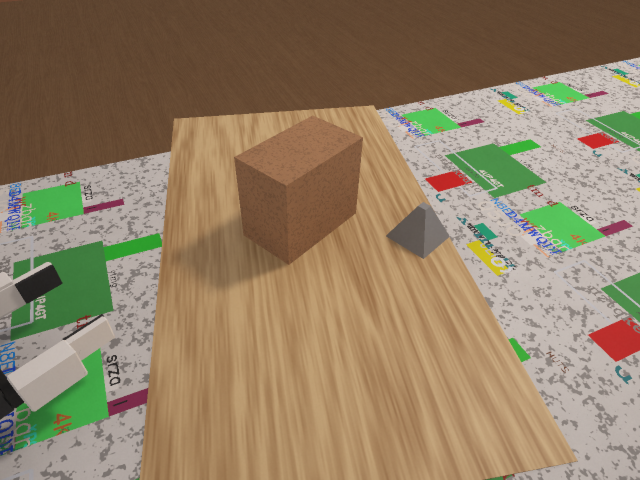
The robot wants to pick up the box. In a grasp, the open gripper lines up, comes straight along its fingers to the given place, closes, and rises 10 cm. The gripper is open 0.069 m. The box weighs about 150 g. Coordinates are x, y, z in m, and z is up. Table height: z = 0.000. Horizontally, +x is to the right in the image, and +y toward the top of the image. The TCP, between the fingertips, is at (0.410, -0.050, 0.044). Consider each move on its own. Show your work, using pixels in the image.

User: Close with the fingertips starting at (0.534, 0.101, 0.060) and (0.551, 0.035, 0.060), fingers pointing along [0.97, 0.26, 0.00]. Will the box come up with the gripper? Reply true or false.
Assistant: Open fingertips: (264, 167) and (278, 211)
Their height above the table: 0.060 m
Way in: clear.
The fingers overlap it by 0.029 m from their tips.
They meet a corner or a slope.
That's too steep for friction to hold.
Answer: false

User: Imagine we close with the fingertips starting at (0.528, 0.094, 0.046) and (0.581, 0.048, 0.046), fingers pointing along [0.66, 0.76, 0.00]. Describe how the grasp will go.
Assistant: Open fingertips: (259, 184) and (312, 214)
Their height above the table: 0.046 m
Way in: clear.
The fingers overlap it by 0.029 m from their tips.
Width at the pads: 0.061 m
Once gripped, the pads press on it head-on.
Weight: about 150 g
Center of mass: (301, 188)
The pads can hold that.
Answer: It's held firmly, and lifts cleanly.

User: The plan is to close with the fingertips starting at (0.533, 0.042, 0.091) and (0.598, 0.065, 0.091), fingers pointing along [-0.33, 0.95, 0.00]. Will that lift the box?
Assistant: Open fingertips: (254, 176) and (333, 162)
Their height above the table: 0.091 m
Way in: clear.
The fingers overlap it by 0.021 m from their tips.
They meet a corner or a slope.
That's too steep for friction to hold.
Answer: No.

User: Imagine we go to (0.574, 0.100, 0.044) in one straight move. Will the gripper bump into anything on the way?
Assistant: Path of the gripper's tip: (81, 297) to (306, 182)
Height above the table: 0.044 m to 0.044 m
After 0.159 m, a finger hits the box at (281, 217).
Answer: Yes.

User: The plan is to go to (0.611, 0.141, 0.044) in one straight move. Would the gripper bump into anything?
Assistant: Path of the gripper's tip: (81, 297) to (342, 160)
Height above the table: 0.044 m to 0.044 m
After 0.159 m, a finger hits the box at (278, 215).
Answer: Yes
